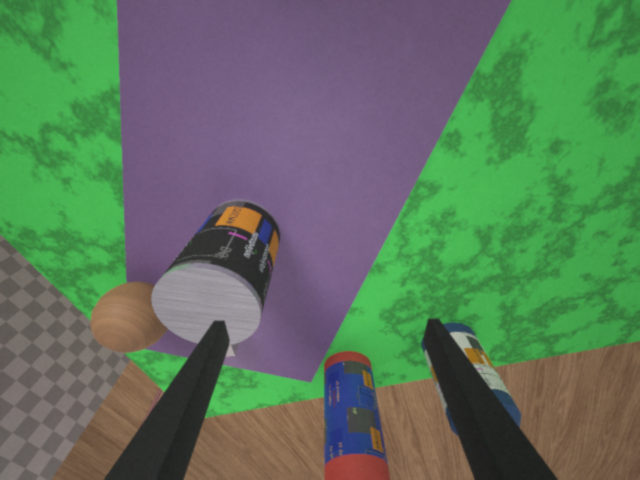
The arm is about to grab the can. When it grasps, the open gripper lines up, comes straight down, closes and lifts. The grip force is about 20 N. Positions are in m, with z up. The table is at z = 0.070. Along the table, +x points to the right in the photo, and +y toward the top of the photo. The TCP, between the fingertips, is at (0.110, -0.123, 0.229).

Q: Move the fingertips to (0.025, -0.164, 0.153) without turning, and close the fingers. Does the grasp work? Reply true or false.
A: true

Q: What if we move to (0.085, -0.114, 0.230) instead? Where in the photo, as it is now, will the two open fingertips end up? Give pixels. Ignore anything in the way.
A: (169, 320) and (375, 318)

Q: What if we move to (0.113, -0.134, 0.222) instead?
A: (240, 335) and (422, 333)
